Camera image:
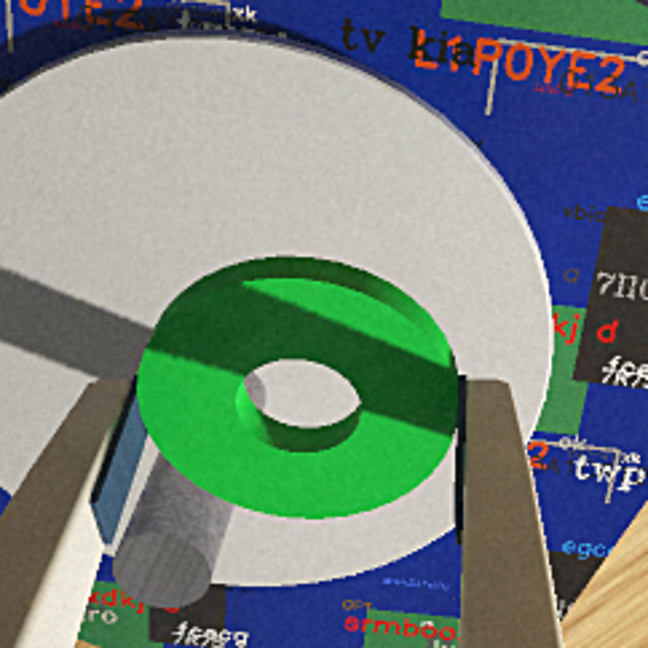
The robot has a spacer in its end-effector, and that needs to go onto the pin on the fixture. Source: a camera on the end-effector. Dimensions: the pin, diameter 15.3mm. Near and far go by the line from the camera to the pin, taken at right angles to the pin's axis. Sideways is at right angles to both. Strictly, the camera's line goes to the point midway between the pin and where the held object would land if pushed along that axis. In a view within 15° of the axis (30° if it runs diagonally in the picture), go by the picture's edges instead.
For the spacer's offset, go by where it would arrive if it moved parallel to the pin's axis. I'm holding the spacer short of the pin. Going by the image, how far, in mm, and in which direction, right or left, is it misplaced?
11.0 mm, right

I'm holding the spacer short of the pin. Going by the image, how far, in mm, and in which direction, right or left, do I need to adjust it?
11.0 mm, left

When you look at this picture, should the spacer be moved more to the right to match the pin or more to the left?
left

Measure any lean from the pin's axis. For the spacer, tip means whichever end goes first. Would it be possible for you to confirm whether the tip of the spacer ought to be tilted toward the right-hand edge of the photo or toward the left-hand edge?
It ought to be tilted toward the right-hand edge.

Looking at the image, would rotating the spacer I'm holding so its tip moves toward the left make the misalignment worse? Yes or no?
Yes

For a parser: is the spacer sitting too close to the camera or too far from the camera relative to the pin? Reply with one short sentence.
It is too close to the camera.

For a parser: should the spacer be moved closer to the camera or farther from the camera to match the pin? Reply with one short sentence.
It should be moved farther from the camera.

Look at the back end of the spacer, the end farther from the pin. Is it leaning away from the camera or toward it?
Away

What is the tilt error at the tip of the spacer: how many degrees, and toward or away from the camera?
6.2° toward the camera

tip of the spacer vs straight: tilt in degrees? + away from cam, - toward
-6.2°
